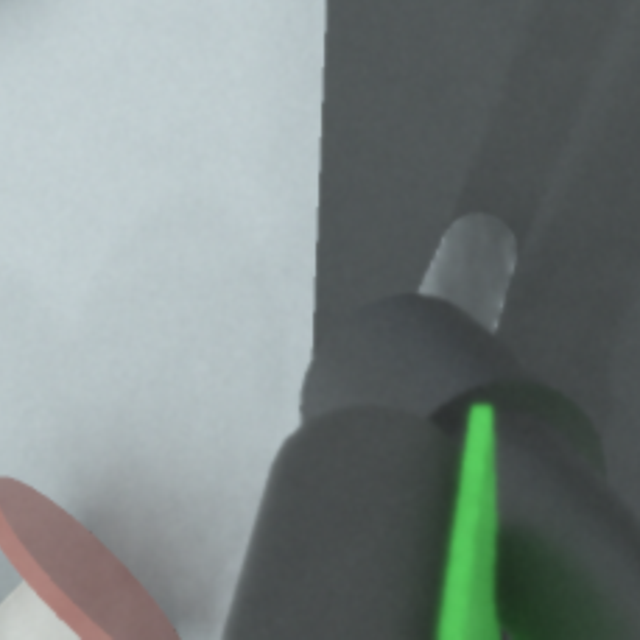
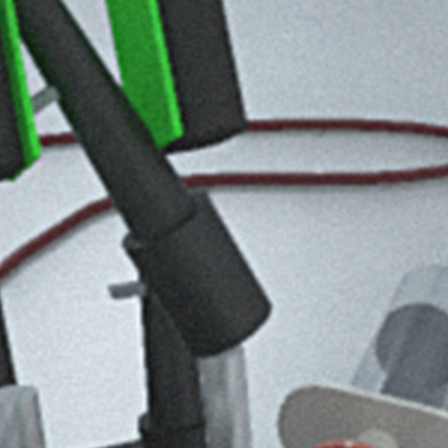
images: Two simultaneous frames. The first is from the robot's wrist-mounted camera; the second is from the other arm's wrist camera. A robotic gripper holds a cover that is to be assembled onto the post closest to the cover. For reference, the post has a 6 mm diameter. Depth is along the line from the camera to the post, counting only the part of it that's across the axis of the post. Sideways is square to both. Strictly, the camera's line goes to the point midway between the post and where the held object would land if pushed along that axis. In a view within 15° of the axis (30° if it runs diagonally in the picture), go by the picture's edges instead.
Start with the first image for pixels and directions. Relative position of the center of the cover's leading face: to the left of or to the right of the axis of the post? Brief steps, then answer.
Leading end at [399, 393], post at [429, 382]
Gap along the axis ≈ 2.6 mm
Pushed straight on, it lands at [404, 380]
Its miss has a component of 23.9 px left
Scale that way ≈ 16.29 px/mm
Offset = 23.9 / 16.29 = 1.5 mm
Final answer: Left
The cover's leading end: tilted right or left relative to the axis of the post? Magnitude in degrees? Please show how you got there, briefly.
Leading end at [399, 393]
30 mm back along its center line: [595, 596]
If it were straight, that would be at [314, 595]
The difference has a component of 264.4 px right
At about 21.68 px/mm, that's 264.4 / 21.68 = 12.2 mm
Its rear end leans asin(12.2 / 30) = 24° that way, so its leading end points left
Final answer: Left, 24 degrees
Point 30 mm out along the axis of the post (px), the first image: [356, 575]
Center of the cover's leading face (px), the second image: [230, 328]
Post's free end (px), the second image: [221, 350]
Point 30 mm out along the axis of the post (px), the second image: [200, 117]
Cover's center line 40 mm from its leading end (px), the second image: [67, 61]
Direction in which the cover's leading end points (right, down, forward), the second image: [0.46, 0.73, 0.51]
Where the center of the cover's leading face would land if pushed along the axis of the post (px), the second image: [232, 348]
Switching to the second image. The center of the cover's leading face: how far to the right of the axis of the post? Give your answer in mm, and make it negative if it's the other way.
1.5
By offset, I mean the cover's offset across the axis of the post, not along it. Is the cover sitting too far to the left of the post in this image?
No
